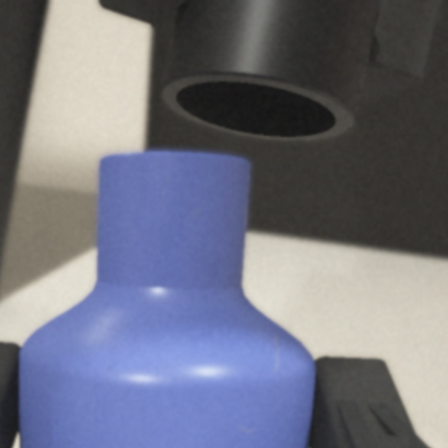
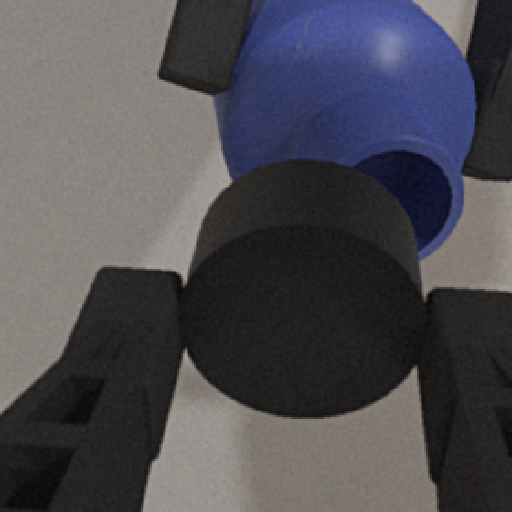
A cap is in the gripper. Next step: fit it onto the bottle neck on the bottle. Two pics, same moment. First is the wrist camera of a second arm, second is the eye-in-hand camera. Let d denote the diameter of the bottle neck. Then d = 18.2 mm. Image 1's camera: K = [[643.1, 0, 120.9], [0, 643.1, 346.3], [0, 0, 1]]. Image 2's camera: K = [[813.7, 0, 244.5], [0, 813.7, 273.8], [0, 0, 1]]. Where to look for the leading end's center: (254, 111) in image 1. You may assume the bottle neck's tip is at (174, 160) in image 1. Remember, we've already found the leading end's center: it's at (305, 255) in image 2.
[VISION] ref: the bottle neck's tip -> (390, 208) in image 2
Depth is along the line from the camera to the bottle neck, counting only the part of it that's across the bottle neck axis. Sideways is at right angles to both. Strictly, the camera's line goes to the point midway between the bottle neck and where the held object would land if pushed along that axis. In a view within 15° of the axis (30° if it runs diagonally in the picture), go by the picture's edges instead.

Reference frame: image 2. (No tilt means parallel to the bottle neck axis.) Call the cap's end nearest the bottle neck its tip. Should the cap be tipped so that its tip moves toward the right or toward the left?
Its tip should move toward the left.

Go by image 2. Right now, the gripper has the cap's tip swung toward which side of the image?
Right
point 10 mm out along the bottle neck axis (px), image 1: (178, 72)
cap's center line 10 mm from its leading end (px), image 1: (271, 31)
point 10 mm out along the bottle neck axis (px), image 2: (412, 251)
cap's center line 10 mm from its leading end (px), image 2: (302, 310)
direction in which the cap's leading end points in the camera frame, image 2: [0.10, -0.57, 0.82]
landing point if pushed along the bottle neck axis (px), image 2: (296, 226)
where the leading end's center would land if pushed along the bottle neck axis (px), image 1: (250, 166)

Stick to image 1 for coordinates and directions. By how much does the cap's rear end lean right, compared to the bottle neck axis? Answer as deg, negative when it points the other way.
9

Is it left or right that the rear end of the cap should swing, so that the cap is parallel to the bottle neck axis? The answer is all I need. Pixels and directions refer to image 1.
left
